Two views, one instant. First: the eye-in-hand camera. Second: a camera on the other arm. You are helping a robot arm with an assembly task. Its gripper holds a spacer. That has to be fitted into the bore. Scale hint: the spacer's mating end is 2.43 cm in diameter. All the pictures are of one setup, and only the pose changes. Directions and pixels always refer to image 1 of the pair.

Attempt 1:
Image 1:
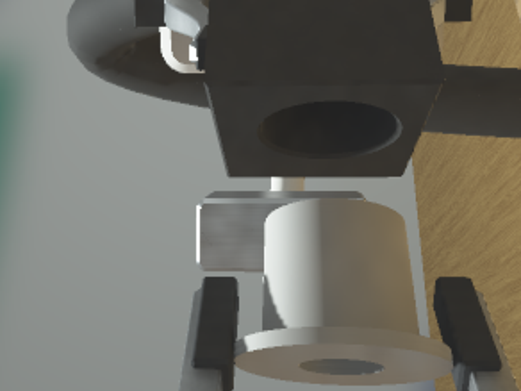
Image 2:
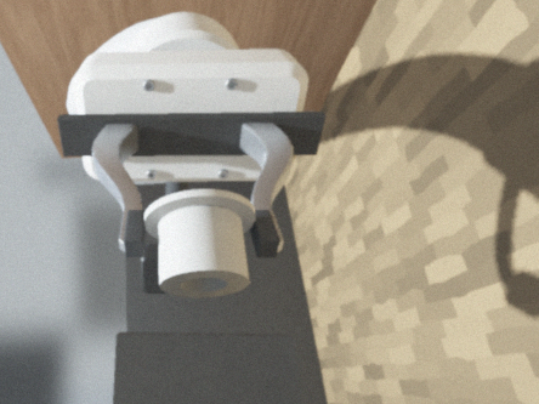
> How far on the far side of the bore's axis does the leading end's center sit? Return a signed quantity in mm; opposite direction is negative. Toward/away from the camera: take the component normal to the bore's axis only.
6.0
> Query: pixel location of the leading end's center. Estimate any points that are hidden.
(334, 225)

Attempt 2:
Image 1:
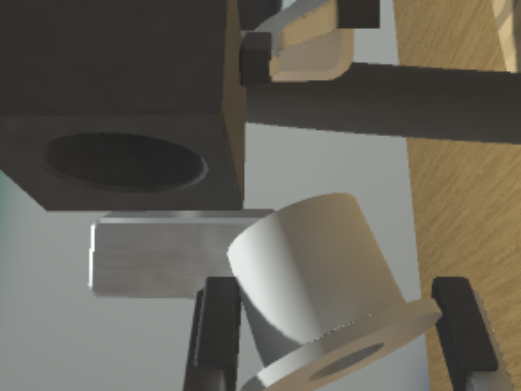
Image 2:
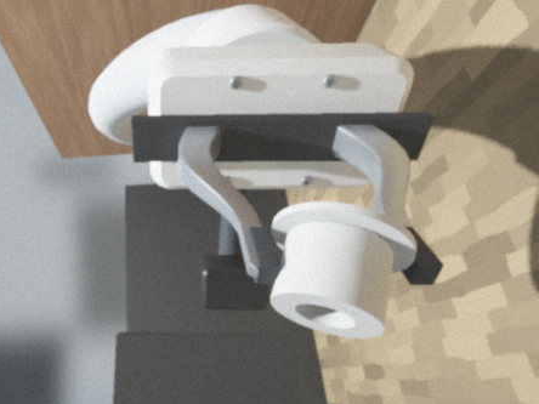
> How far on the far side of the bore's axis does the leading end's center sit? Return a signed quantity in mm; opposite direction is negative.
15.6
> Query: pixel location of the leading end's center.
(293, 229)
